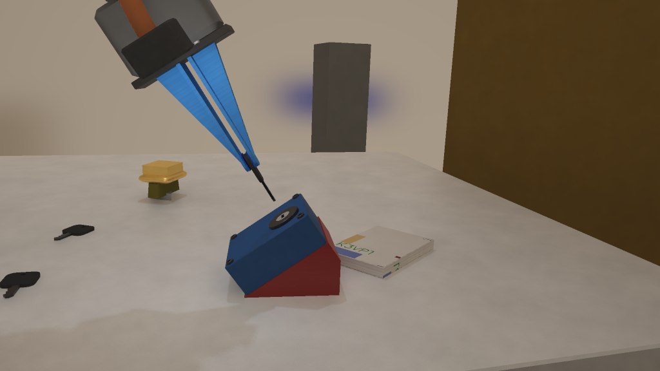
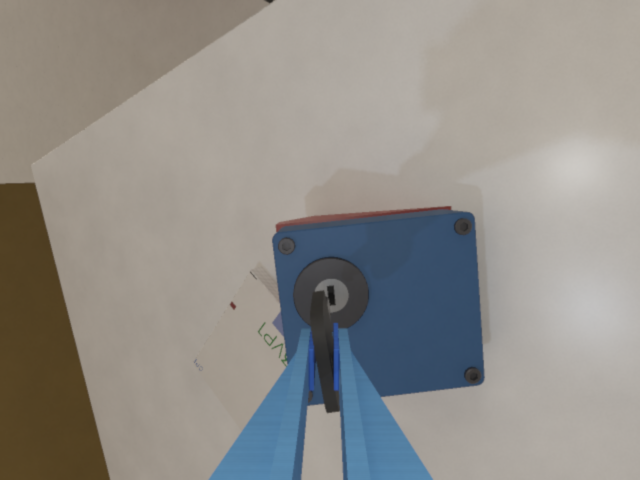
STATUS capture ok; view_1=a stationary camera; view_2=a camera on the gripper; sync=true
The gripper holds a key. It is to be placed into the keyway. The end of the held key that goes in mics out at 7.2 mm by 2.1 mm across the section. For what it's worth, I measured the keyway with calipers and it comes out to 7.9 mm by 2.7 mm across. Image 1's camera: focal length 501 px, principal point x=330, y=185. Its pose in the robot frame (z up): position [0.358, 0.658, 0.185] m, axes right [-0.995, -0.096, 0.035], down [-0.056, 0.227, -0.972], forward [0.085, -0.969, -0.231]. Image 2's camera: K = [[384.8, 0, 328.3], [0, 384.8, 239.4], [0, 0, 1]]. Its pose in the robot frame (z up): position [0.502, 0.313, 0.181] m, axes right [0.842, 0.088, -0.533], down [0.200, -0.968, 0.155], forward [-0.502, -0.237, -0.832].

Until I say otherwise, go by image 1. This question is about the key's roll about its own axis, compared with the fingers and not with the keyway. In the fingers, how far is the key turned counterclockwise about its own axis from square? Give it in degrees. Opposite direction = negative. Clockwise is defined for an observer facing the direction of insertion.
+9
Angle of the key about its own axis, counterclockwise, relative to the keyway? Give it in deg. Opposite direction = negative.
+3
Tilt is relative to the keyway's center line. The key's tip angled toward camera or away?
toward
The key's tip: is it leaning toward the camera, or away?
toward
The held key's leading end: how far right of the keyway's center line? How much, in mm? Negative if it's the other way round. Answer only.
+2.0
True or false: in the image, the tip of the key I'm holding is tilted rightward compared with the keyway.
False
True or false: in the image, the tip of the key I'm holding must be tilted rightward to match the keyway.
True
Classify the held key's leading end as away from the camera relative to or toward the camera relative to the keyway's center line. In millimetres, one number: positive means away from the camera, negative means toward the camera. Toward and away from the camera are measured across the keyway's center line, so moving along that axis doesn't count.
-1.6
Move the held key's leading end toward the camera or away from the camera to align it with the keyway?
Away
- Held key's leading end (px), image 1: x=274, y=200
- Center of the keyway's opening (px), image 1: x=282, y=216
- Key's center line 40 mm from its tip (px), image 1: x=249, y=160
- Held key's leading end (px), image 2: x=326, y=304
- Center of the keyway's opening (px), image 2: x=331, y=295
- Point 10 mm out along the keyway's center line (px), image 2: x=332, y=302
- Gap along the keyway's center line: 15.2 mm
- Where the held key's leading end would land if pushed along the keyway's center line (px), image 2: x=325, y=292
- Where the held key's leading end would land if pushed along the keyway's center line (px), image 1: x=284, y=215
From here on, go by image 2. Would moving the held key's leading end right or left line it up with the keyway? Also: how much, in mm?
Right, 2.3 mm
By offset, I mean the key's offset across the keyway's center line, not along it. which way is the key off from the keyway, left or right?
left
